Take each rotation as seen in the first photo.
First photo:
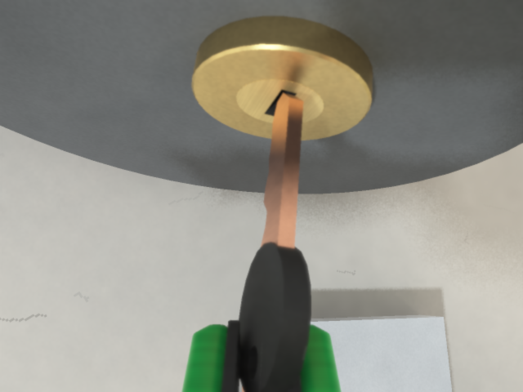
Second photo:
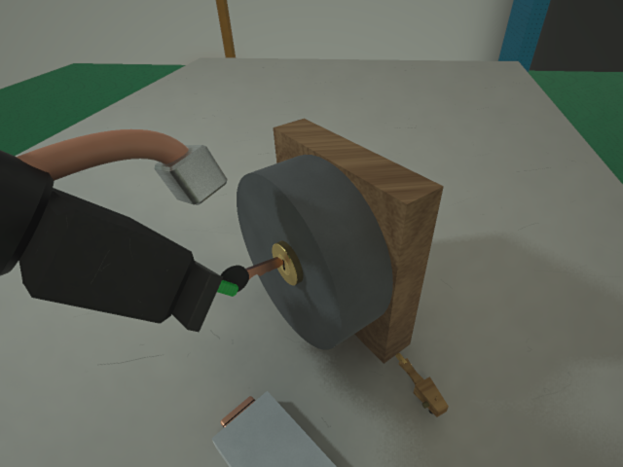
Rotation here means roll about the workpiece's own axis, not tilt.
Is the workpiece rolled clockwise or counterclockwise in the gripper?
clockwise

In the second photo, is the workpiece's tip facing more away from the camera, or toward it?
away
